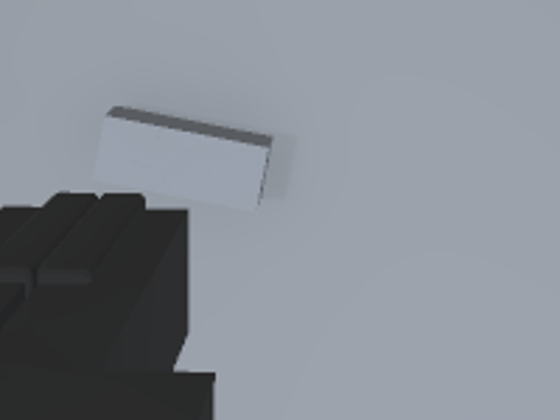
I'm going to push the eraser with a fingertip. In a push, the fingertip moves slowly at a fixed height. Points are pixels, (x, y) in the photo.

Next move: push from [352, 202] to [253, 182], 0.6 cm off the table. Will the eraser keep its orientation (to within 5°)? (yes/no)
yes
